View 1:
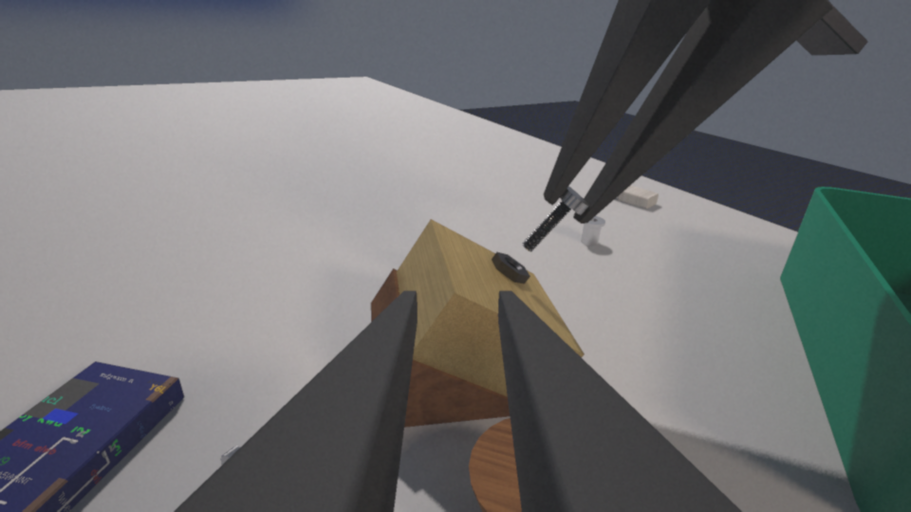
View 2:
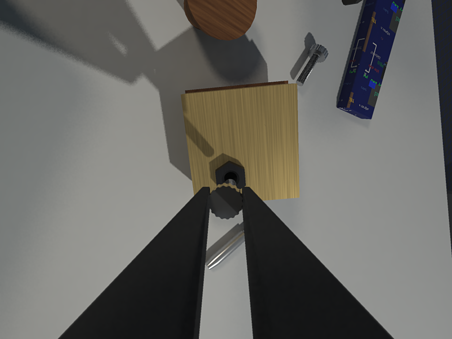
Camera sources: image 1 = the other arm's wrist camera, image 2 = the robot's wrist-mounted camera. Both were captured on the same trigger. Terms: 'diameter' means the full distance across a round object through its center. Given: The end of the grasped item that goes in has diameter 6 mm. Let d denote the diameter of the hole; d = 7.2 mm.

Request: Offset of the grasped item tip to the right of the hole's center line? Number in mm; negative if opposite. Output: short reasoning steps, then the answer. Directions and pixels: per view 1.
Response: Leading end at (526, 247), hole at (513, 263)
Gap along the axis ≈ 9.4 mm
Pushed straight in, it lands at (514, 264)
Its miss has a component of 0.8 px to the right
Scale that way ≈ 2.28 px/mm
Offset = 0.8 / 2.28 = 0.4 mm
Answer: +0.4
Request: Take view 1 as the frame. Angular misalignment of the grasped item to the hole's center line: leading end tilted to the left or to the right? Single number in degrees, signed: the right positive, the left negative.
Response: -6
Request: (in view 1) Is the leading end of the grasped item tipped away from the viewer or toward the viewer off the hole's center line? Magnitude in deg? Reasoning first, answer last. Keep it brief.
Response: If it were straight, the grasped item would be seen about 78° from end-on
It's seen about 75° from end-on
Its tail end leans 78 - 75 = 3° toward the viewer, so its leading end points away from the viewer
Answer: Away, 3°
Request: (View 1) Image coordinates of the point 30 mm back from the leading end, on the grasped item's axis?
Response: (574, 196)
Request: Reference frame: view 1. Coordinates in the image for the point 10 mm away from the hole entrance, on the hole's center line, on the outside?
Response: (526, 246)
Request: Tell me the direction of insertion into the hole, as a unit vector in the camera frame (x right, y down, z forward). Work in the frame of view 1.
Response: [-0.54, 0.78, 0.31]
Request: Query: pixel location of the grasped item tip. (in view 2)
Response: (230, 184)
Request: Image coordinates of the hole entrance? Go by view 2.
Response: (230, 178)
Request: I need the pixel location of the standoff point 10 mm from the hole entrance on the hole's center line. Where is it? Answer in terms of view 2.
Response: (230, 185)
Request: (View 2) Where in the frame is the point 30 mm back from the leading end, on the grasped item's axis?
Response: (225, 202)
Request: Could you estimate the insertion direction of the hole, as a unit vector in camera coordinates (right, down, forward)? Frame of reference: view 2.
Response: [0.00, -0.28, 0.96]
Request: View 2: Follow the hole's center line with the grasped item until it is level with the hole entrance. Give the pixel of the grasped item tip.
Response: (230, 178)
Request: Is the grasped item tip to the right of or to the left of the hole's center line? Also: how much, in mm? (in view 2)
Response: Left, 0.3 mm
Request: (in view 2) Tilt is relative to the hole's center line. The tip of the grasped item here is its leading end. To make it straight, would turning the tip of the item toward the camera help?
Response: Yes
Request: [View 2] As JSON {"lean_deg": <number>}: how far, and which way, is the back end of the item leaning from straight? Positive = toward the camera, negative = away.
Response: {"lean_deg": 6}
